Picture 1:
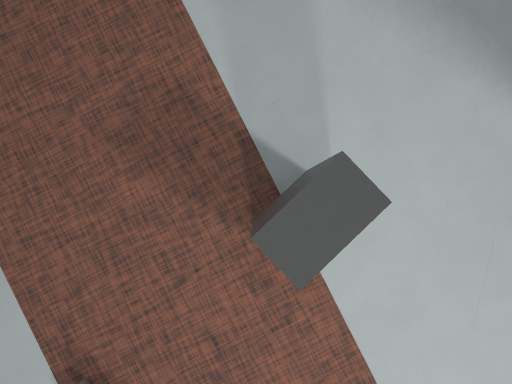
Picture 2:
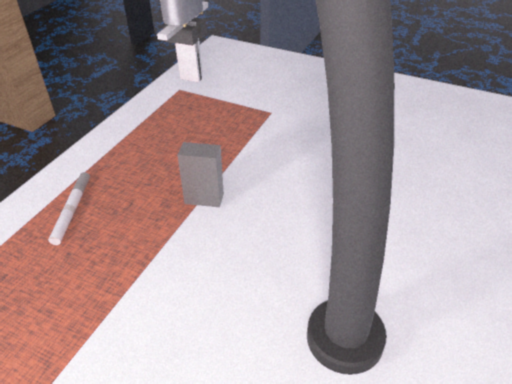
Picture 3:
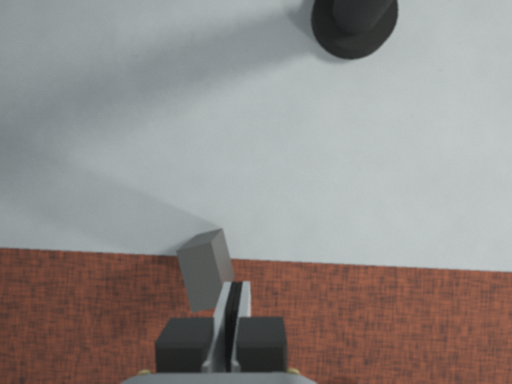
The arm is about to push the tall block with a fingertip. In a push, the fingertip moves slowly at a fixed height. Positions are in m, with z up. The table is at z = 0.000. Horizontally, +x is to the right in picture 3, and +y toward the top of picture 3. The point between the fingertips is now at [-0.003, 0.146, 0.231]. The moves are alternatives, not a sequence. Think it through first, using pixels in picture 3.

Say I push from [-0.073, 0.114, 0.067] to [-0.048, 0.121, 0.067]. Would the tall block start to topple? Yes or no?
Center of mass: [209, 264]
Path: [173, 277] to [200, 271]
The push is 0.067 m up, and the edge of the base is 0.015 m past the center of mass.
Tipping takes table friction over about 0.2, and most tables have more.
Answer: Yes

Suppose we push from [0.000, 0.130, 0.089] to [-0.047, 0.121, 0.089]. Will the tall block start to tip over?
Center of mass: [209, 264]
Path: [252, 267] to [197, 276]
The push is 0.089 m up, and the edge of the base is 0.015 m past the center of mass.
Tipping takes table friction over about 0.2, and most tables have more.
Answer: Yes.
